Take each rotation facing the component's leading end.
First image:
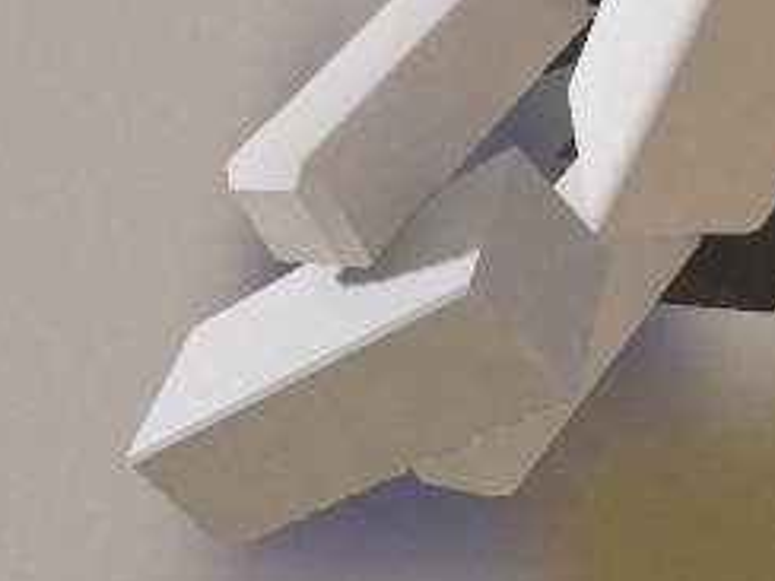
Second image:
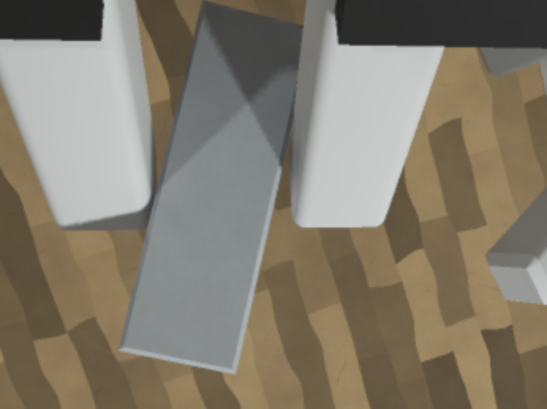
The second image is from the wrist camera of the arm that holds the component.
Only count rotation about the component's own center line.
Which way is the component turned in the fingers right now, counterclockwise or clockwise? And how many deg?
14° counterclockwise
